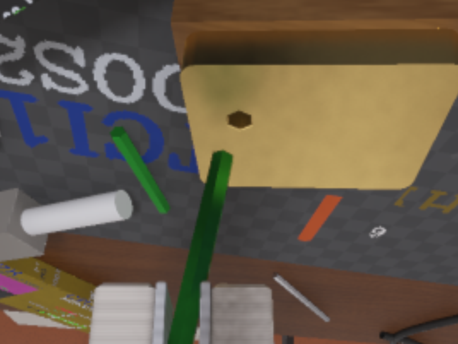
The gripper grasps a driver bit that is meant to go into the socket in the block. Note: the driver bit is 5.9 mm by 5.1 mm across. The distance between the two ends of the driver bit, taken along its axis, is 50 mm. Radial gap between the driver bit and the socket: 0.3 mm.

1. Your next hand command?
Tilt the driver bit's rear end 6° right, pivoting on its tip. Twist it 5° counterclockwise, as seen from its rear end. Move the driver bit 3 mm right and 5 mm to the near side. Then slide it straight in.

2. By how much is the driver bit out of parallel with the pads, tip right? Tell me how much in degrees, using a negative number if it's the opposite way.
11
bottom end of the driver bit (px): (223, 156)
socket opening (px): (239, 120)
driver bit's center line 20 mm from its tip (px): (207, 227)
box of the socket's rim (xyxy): [227, 111, 251, 129]
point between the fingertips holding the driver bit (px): (186, 295)
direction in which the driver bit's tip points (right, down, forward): [0.18, -0.91, 0.38]

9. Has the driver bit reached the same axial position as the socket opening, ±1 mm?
no
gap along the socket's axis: 7 mm
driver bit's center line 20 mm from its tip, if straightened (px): (217, 228)
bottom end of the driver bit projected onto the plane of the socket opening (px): (225, 133)
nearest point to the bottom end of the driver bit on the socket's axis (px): (237, 144)
